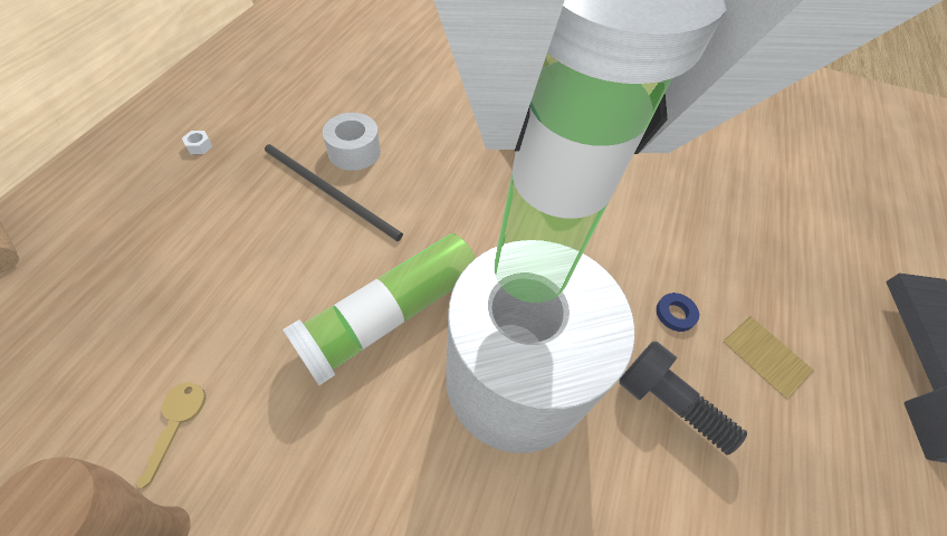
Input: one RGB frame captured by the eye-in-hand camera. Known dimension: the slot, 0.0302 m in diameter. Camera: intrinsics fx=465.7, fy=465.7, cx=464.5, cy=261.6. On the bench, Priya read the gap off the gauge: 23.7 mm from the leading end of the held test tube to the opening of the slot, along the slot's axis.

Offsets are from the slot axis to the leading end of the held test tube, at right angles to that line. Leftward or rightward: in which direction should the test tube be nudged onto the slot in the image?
Rightward
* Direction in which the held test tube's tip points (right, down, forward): [-0.04, 0.50, 0.87]
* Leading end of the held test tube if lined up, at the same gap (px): (538, 277)
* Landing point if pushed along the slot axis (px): (522, 299)
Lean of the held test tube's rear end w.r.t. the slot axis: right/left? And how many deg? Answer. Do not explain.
Right, 1.1°
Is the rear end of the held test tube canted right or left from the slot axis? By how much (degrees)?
Right, 1.1°
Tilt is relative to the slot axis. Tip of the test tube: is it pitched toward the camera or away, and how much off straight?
Away, 3.5°
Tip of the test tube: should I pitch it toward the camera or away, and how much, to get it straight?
Toward, 3.5°
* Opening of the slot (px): (528, 307)
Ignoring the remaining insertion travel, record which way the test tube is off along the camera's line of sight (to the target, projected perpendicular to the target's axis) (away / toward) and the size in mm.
Away, 2.4 mm
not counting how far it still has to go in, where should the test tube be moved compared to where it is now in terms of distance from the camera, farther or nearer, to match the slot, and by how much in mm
nearer, 2.4 mm
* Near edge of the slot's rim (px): (518, 338)
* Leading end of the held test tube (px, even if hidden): (531, 269)
